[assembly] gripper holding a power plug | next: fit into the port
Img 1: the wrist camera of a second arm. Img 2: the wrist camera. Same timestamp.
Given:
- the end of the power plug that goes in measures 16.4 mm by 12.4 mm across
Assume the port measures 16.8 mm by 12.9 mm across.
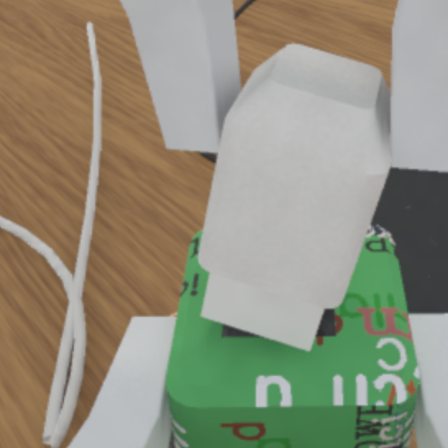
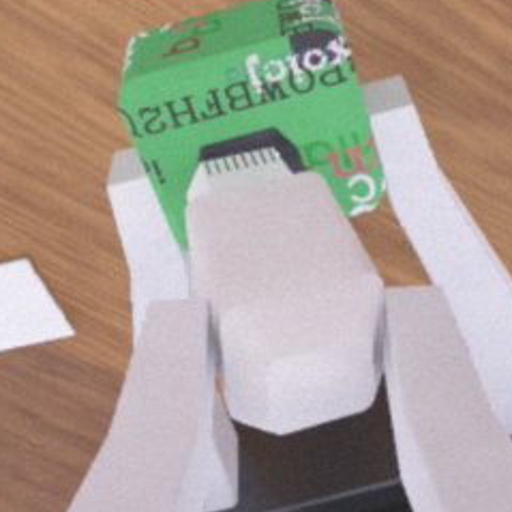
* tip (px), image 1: (265, 303)
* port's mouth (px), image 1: (279, 302)
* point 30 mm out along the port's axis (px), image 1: (277, 143)
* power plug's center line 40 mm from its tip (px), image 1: (327, 76)
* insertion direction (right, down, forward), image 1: [-0.01, 0.86, 0.51]
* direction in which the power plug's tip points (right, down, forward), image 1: [-0.22, 0.85, 0.49]
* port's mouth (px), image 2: (249, 168)
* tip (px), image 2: (239, 188)
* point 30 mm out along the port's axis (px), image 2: (259, 316)
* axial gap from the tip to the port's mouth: 2 mm
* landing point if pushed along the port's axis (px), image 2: (239, 180)
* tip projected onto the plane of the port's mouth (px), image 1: (265, 311)
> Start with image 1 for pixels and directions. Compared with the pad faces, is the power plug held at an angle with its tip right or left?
left
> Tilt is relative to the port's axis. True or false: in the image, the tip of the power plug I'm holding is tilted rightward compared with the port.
False
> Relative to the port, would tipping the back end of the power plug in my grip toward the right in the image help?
No
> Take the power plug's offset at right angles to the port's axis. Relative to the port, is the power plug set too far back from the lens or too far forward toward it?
Too far forward toward the lens, 2 mm.
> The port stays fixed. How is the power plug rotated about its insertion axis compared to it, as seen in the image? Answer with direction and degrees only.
clockwise 13 degrees
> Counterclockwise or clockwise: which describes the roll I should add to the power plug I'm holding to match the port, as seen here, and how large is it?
Counterclockwise, 13°.
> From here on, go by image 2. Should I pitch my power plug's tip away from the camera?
No.
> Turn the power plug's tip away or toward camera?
toward
